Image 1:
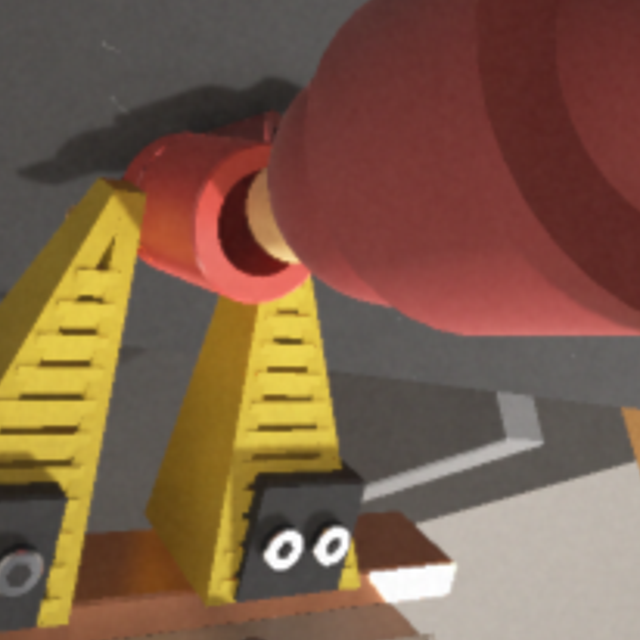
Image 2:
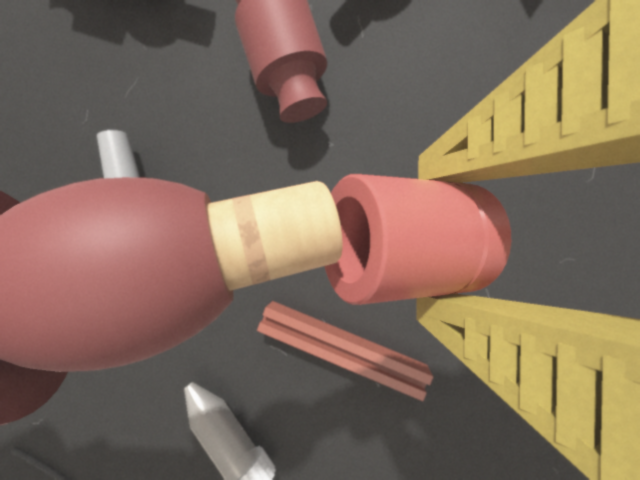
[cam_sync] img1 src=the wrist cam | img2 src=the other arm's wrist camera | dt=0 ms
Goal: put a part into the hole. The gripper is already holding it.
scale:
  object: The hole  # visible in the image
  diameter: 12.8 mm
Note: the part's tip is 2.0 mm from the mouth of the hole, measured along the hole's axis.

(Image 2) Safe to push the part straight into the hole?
No. Tilt the part's tail end 13° toward the top of the picture and 12° to the near side, pivoting on its leading end. Shift the part 3 mm toward the bottom of the picture and 2 mm to the near side. Then push it straight in.
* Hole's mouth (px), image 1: (265,222)
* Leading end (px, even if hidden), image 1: (296,209)
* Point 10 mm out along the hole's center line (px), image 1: (310,234)
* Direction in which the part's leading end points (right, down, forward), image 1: [-0.36, 0.25, 0.90]
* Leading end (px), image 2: (328,221)
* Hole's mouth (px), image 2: (346,239)
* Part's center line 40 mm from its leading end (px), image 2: (30,291)
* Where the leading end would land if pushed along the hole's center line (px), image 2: (339,221)
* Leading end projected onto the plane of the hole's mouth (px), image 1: (287,207)
